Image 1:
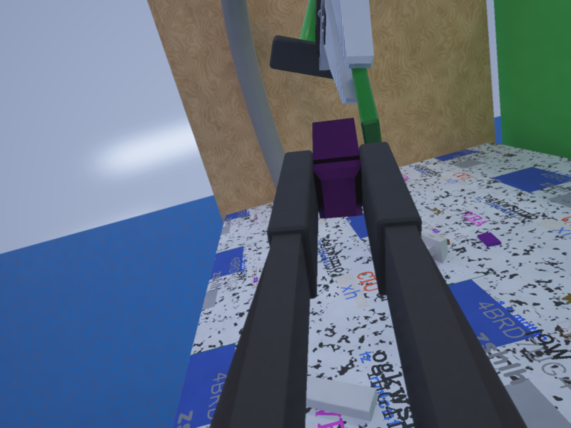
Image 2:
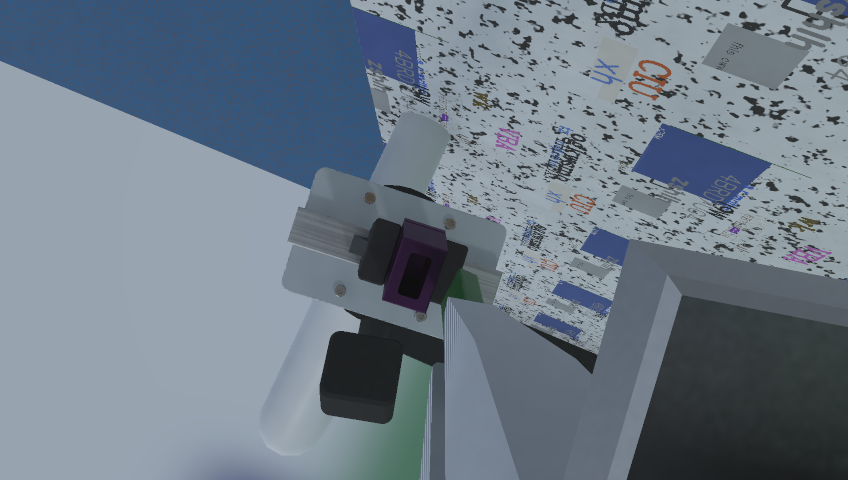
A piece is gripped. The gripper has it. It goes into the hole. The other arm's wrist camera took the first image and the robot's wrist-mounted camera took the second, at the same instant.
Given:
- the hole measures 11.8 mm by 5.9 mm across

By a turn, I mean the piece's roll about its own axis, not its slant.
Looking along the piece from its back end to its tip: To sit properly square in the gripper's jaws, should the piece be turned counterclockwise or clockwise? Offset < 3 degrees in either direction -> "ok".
counterclockwise
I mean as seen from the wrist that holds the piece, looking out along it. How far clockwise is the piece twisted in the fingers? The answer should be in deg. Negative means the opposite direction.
+14
